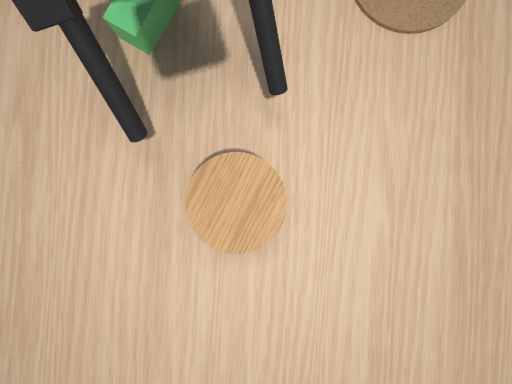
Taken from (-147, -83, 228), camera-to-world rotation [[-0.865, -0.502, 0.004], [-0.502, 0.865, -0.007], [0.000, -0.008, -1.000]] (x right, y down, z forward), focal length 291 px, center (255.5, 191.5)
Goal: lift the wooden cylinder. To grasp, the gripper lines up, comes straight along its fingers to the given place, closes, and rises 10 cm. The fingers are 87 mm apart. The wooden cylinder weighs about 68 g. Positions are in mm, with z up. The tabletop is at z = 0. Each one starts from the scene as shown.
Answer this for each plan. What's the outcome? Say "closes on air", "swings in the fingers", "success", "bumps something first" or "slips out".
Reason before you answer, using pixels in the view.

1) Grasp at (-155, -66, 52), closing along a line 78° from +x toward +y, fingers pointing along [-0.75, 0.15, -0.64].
Open fingertips: (206, 278) and (302, 170)
Their height above the table: 52 mm
Way in: clear.
Between the pads: nothing. They close 21 mm to the side of it.
Answer: closes on air

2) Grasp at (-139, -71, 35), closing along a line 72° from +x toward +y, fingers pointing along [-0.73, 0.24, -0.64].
Open fingertips: (187, 247) and (286, 160)
Their height above the table: 35 mm
Way in: clear.
The fingers overlap it by 2 mm from their tips.
They meet a corner or a slope.
That's too steep for friction to hold.
Answer: slips out
